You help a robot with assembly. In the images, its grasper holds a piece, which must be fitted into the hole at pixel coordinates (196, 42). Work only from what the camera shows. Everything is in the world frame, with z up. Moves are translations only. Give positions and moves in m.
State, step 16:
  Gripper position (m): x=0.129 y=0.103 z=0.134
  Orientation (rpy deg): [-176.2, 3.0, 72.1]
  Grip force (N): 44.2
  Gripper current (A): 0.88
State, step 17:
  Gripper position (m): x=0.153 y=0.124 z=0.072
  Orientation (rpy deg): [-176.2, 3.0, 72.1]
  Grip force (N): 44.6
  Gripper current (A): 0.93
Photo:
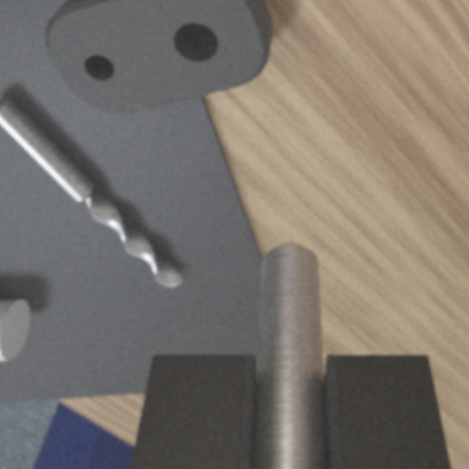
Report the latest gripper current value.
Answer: 0.93 A
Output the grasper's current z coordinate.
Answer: 0.072
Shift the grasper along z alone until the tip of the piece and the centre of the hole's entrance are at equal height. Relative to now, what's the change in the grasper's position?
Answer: x=0.000 y=0.000 z=-0.041
